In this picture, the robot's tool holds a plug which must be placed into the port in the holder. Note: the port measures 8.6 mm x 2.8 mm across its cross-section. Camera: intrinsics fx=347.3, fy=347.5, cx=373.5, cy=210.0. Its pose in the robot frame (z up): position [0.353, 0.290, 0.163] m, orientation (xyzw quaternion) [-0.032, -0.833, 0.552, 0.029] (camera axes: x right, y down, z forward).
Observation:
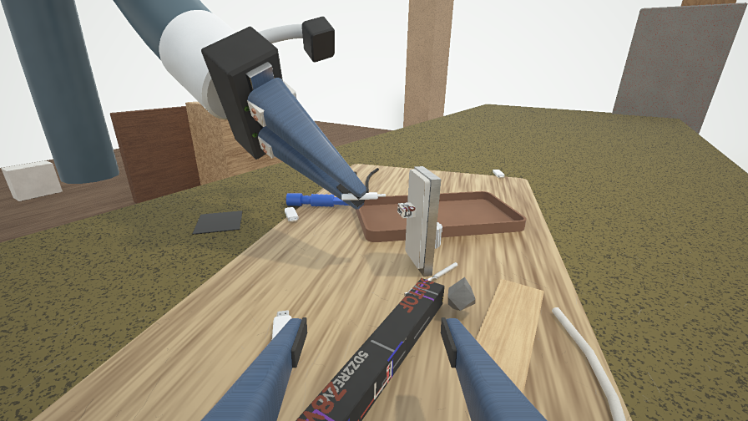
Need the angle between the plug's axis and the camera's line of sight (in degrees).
80°
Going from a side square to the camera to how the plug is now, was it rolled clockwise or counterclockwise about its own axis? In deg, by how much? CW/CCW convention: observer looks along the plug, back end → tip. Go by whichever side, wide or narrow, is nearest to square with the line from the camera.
Unclear from this view: probably between 39° clockwise and 8° counterclockwise. A closer look or another angle would help.
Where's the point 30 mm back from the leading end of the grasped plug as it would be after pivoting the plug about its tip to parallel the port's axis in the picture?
(349, 198)
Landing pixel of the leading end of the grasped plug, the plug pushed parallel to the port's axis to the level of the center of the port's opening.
(396, 194)
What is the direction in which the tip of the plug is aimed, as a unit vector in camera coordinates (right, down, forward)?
[0.99, -0.04, 0.14]
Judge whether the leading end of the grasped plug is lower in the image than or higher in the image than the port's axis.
Higher
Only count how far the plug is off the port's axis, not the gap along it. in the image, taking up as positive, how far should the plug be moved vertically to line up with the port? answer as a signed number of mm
-14 mm
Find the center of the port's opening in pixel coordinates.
(400, 210)
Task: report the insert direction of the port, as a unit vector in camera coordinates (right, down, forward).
[0.97, -0.09, 0.24]
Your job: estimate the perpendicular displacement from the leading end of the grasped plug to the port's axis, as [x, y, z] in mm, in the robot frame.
[-1.7, 9.6, -10.7]
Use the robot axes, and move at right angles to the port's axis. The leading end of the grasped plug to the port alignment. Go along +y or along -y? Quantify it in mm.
+y, 10 mm
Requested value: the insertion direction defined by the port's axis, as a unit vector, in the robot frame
[-0.99, -0.17, 0.00]
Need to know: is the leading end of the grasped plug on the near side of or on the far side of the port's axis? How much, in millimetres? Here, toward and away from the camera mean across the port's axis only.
Unclear from this view: probably between 3 mm to the near side and 8 mm to the far side. I'd look again from closer, or from another side.
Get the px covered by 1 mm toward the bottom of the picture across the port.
1.2
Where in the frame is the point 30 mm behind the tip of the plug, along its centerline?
(348, 196)
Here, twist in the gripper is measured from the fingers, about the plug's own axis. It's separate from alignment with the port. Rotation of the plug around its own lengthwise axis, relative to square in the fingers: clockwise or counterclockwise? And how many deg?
Can't tell exactly from this view: somewhere between 69° clockwise and 23° clockwise. A closer look or another angle would help.
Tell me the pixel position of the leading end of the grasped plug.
(385, 195)
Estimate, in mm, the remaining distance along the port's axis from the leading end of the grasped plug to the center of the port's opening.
10 mm
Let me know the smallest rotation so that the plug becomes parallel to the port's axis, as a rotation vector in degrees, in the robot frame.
[0, 0, 6]
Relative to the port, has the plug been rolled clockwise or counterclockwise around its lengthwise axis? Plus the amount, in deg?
Unclear from this view: probably between 7° clockwise and 39° counterclockwise. A closer look or another angle would help.
